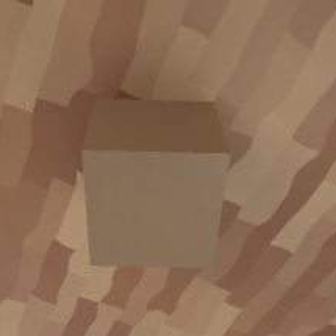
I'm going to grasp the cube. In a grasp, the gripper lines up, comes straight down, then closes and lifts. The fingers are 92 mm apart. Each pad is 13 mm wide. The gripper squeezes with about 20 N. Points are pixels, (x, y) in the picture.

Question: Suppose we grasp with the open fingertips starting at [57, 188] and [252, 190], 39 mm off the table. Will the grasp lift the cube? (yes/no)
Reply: yes
